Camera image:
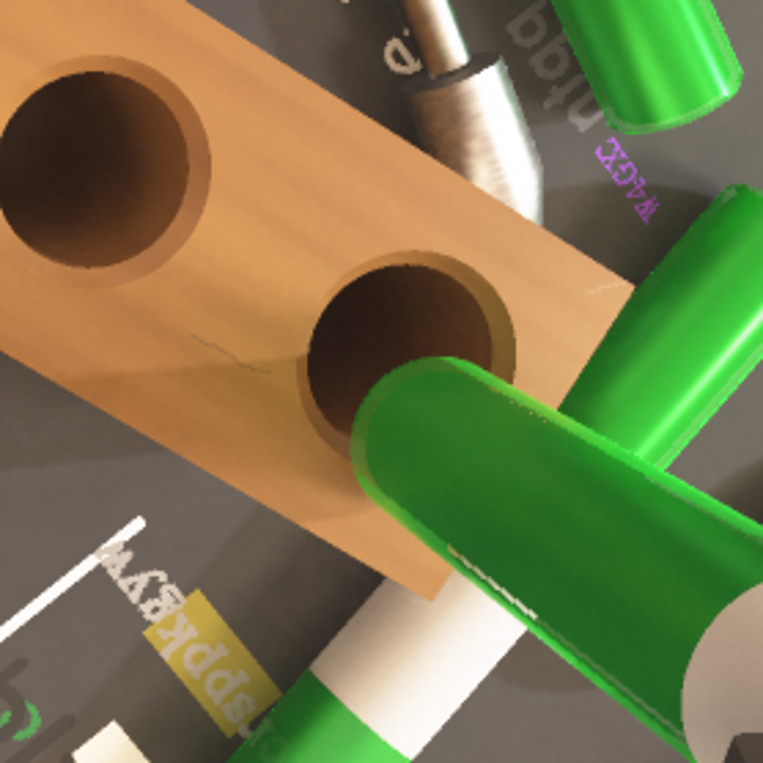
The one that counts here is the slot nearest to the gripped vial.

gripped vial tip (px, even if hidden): [428, 436]
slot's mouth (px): [407, 362]
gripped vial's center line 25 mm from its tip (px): [552, 521]
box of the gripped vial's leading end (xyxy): [354, 362, 500, 509]
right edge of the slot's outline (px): [500, 360]
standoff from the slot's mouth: 2.8 mm
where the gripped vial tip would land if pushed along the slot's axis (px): [416, 429]
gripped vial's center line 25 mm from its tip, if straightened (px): [547, 516]
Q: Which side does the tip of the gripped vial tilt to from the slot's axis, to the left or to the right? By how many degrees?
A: left, 1°
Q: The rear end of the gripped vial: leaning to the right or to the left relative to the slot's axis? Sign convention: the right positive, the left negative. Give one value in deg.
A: 1
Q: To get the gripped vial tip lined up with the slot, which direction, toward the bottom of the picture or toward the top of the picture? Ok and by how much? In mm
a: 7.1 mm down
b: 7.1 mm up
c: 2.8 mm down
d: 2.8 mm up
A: b
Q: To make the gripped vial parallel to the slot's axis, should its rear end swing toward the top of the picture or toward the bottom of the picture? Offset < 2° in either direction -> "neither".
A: neither
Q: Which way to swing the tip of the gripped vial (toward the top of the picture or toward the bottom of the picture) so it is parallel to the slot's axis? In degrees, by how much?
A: down, 1°
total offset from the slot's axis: 7.2 mm
